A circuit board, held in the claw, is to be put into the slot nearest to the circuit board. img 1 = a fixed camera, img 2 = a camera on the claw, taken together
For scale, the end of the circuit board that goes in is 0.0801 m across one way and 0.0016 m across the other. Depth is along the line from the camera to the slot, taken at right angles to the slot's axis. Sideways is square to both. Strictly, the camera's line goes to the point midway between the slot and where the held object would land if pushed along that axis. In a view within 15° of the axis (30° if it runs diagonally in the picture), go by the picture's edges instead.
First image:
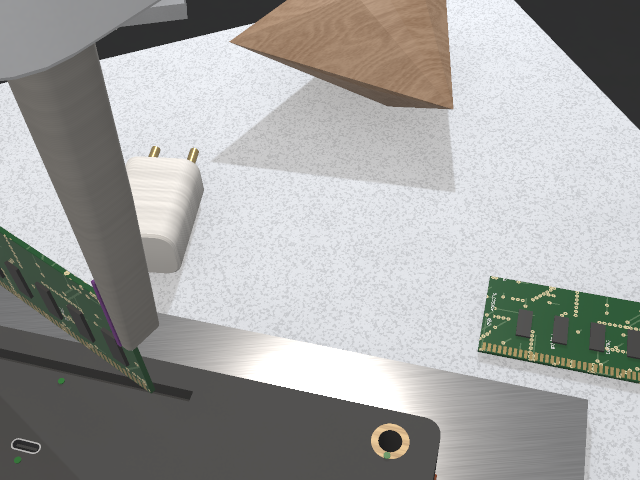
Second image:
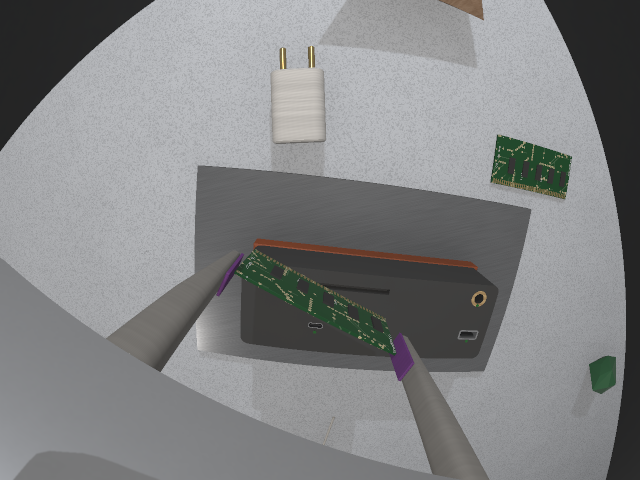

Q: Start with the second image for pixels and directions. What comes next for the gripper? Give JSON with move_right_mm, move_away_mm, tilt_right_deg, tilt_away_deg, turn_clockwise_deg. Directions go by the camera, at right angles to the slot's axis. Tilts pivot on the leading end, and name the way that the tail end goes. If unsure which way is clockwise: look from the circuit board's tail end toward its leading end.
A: {"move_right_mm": -0.3, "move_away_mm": 5.9, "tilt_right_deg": 2, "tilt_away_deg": 2, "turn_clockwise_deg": -22}
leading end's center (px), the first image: (61, 326)
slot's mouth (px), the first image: (68, 368)
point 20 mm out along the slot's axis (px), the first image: (48, 332)
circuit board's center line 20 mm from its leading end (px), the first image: (39, 283)
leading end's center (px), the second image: (320, 286)
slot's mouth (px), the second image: (320, 285)
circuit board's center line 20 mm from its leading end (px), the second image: (319, 300)
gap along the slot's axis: 0.0148 m
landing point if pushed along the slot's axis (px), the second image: (320, 276)
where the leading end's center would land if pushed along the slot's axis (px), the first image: (75, 353)
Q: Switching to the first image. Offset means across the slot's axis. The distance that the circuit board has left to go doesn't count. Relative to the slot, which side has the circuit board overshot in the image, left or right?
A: Right
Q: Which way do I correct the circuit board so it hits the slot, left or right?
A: left
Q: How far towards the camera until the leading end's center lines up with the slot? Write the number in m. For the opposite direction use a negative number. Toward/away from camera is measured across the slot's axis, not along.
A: +0.0042
